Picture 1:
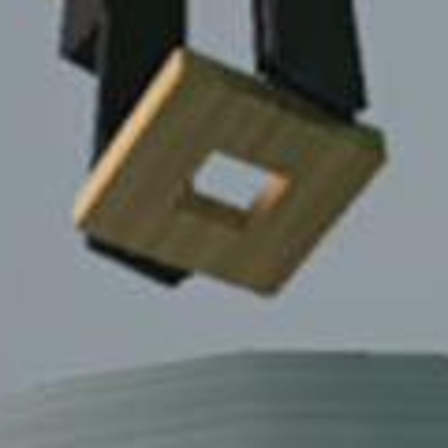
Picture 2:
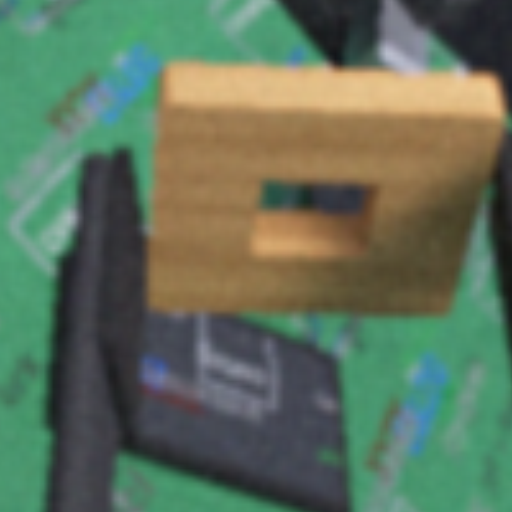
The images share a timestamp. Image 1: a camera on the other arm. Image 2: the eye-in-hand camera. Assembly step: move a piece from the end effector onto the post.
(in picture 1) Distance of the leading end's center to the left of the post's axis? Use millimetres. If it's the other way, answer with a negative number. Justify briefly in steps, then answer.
Leading end at (230, 193), post at (250, 378)
Gap along the axis ≈ 22.4 mm
Pushed straight on, it lands at (237, 344)
Its miss has a component of 10.9 px to the left
Scale that way ≈ 8.15 px/mm
Offset = 10.9 / 8.15 = 1.3 mm
Answer: 1.3

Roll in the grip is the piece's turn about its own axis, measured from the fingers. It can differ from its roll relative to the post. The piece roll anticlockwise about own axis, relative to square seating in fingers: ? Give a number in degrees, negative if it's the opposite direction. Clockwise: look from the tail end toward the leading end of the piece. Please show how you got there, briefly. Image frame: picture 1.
Across its leading end, its midline runs from (123, 152) to (330, 232)
Square in the fingers, that would run from (132, 141) to (321, 242)
So it's rolled about 8° clockwise
Answer: -8

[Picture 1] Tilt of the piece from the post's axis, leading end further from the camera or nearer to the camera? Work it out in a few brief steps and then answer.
Leading end at (230, 193)
10 mm back along its center line: (229, 143)
If it were straight, that would be at (227, 134)
The difference has a component of 8.3 px further from the camera
At about 4.56 px/mm, that's 8.3 / 4.56 = 1.8 mm
Its tail end leans asin(1.8 / 10) = 10° that way, so its leading end points nearer to the camera
Answer: Nearer

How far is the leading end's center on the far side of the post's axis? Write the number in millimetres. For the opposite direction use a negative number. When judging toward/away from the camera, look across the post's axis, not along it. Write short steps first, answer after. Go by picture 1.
Picture 1: leading end at (230, 193), post at (250, 378)
Picture 2: leading end at (312, 177), post at (384, 80)
Let g be the gap along the axis, d the offset away from picture 1's camera, and s the offset to the right in picture 1
s ≈ -1.3 mm
In picture 1 it looks 23.8 mm out along the axis: 0.88 g - 0.48 d = 23.8
In picture 2 it looks -6.3 mm across the axis (right is positive): 0.81 d - 0.59 s = -6.3
Solving: g = 22.3 mm, d = -8.7 mm
Answer: -8.7

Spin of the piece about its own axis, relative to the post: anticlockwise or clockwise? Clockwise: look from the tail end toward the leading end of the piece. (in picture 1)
Anticlockwise

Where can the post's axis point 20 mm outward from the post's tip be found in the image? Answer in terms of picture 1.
(243, 246)

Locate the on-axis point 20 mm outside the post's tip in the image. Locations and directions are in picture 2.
(375, 211)

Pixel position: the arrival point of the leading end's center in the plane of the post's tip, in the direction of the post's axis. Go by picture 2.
(330, 32)
